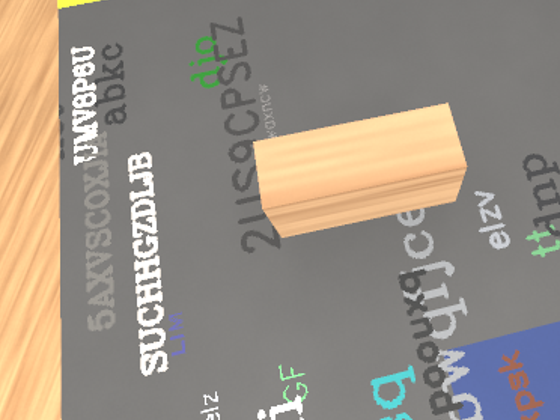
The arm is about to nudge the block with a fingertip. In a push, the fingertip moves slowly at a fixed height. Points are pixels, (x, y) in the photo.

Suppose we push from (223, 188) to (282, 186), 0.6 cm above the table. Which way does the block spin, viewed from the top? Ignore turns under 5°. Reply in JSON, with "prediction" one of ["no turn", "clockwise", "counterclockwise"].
{"prediction": "no turn"}
